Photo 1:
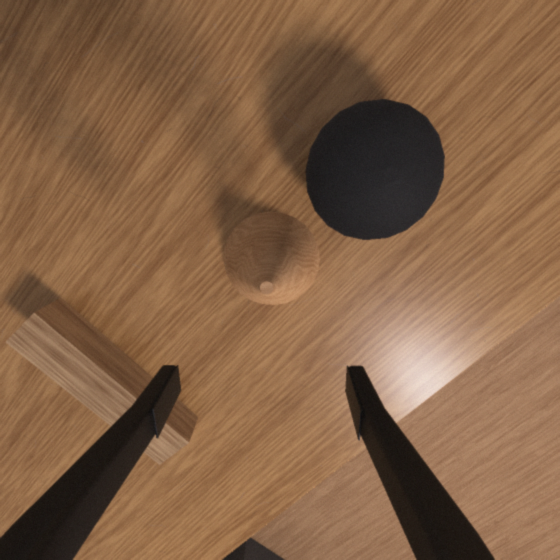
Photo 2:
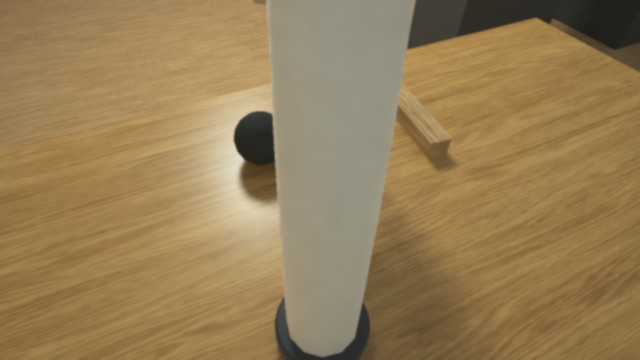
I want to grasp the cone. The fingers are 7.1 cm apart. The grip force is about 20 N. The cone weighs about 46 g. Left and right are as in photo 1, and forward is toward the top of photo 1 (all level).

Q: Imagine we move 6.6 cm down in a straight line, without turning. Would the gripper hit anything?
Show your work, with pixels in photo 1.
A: Path of the gripper's tip: [262, 378] to [269, 314]
Height above the table: 10.3 cm to 3.8 cm
Nothing is in the way.
Answer: No
